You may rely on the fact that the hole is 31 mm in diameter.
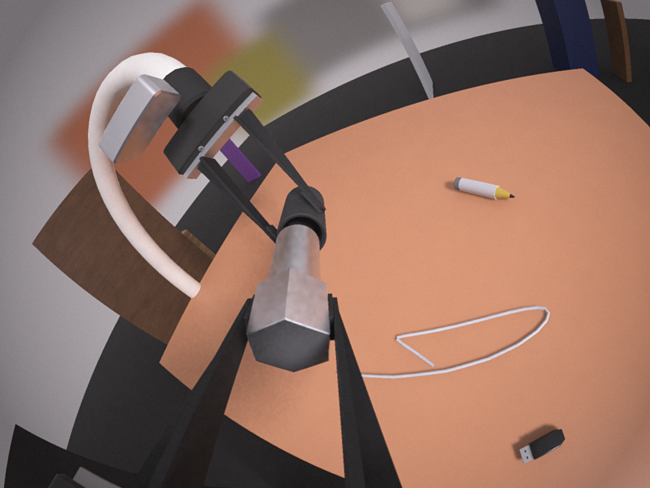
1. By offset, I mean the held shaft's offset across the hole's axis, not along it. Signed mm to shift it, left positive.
-2.2 mm
